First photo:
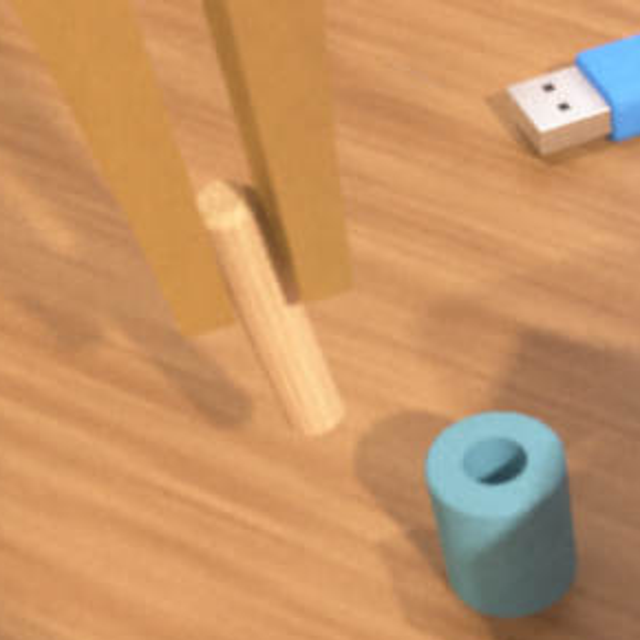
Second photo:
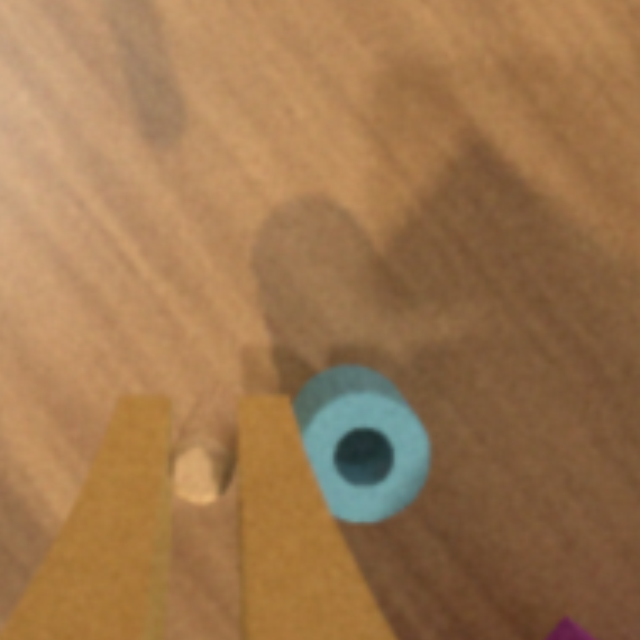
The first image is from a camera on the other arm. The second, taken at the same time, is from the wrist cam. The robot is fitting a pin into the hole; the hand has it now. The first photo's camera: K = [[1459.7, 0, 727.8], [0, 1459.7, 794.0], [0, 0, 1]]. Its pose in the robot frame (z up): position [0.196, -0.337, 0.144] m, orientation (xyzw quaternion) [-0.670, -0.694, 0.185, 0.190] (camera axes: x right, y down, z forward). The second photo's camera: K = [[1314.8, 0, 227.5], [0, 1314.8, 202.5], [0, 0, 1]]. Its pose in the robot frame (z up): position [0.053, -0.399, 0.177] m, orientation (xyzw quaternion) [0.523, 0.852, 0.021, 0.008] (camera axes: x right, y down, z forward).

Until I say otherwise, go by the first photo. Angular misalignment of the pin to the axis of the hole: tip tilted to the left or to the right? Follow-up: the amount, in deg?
Right, 5°
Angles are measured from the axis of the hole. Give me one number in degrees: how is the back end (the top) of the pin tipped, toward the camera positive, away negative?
+2°
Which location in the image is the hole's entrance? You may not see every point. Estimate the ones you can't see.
[495, 460]
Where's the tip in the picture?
[317, 418]
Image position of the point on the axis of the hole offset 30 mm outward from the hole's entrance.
[457, 242]
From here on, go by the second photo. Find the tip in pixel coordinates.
[223, 405]
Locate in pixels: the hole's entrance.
[364, 457]
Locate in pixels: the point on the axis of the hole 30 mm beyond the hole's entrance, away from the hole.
[397, 529]
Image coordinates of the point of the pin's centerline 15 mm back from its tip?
[212, 435]
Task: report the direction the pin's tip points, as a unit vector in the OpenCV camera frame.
[0.08, -0.06, 1.00]
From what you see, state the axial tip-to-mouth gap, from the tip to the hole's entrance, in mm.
6.6 mm
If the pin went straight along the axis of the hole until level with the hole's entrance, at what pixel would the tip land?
[223, 394]
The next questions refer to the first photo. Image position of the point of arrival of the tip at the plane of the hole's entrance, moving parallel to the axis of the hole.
[330, 461]
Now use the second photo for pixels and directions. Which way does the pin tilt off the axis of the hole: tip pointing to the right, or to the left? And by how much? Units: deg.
Right, 5°
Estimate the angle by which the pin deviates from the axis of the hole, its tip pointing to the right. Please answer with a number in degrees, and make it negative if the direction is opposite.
5
